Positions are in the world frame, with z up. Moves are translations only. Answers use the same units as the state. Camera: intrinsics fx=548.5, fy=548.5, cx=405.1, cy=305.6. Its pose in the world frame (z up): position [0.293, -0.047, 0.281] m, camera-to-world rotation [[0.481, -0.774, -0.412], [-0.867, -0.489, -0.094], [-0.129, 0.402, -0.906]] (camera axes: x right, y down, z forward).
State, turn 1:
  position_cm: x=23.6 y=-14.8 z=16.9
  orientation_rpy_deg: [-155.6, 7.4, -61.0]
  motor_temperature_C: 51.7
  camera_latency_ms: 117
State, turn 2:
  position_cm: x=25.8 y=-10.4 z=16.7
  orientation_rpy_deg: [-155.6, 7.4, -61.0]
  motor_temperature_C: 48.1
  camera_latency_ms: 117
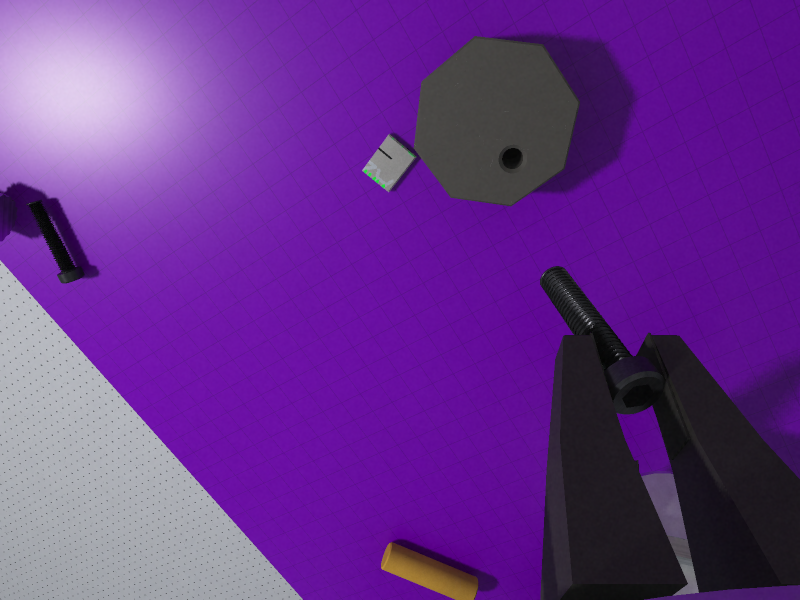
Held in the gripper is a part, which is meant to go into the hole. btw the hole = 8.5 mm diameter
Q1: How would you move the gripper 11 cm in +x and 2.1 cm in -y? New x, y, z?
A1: x=36.8 y=-12.5 z=16.7
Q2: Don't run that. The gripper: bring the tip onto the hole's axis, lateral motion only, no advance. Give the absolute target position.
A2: x=26.9 y=-8.9 z=16.7
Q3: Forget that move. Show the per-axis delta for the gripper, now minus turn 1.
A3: x=2.2 y=4.4 z=-0.2
